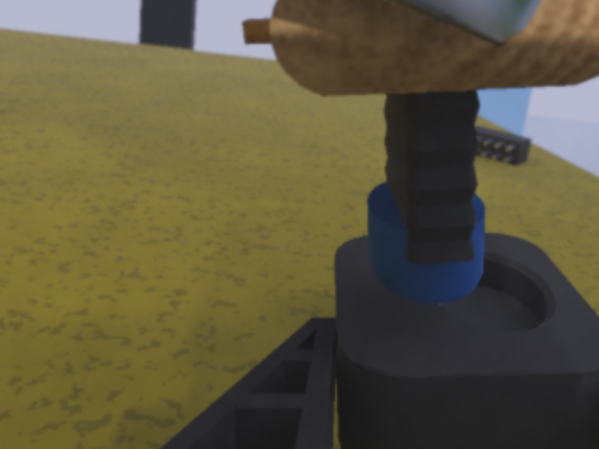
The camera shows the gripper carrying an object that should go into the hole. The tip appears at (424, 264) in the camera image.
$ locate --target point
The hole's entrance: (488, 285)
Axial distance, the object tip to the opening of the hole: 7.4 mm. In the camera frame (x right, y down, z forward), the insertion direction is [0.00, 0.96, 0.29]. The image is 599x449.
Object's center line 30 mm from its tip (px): (425, 35)
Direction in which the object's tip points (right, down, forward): [0.03, 0.96, 0.29]
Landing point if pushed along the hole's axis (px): (422, 313)
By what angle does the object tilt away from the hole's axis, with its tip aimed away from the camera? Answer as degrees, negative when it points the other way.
0
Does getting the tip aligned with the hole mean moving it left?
No
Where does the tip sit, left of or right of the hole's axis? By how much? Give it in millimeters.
Left, 9 mm
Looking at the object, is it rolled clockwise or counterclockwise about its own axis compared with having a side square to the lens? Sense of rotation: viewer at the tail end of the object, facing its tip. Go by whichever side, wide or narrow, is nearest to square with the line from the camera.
Counterclockwise
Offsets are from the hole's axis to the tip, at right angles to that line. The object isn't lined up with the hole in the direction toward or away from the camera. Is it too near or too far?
Too near
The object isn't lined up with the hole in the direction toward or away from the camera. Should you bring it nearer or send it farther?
Farther
